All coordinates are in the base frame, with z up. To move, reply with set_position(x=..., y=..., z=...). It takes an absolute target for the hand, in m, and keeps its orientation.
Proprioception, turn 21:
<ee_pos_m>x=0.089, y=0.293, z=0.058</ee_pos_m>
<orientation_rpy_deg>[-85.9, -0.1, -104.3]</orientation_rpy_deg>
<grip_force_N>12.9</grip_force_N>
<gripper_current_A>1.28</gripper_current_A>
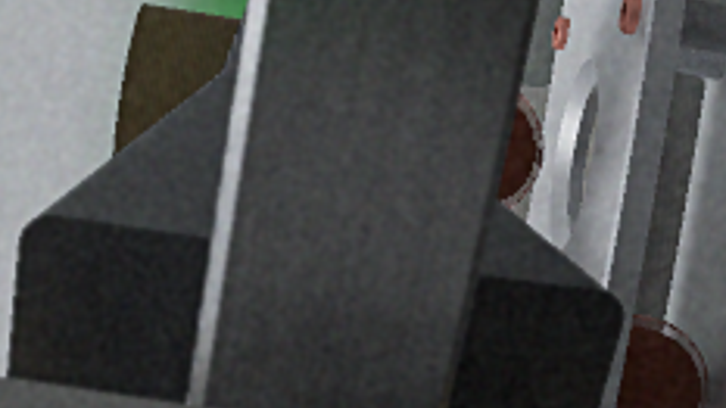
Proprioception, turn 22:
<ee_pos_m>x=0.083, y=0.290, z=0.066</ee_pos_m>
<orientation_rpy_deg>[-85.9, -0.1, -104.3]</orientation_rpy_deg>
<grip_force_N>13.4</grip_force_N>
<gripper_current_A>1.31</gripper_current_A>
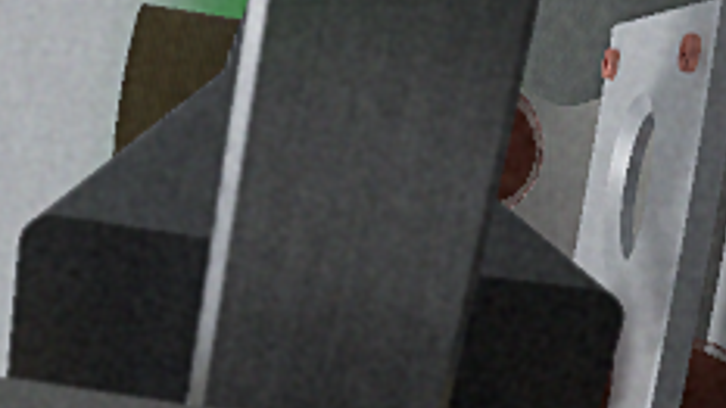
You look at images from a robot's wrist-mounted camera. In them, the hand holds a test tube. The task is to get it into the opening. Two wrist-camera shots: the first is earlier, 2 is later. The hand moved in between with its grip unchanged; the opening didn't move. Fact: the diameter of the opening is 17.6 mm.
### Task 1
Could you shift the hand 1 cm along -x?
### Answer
set_position(x=0.073, y=0.290, z=0.066)
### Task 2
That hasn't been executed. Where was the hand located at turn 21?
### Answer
x=0.089, y=0.293, z=0.058
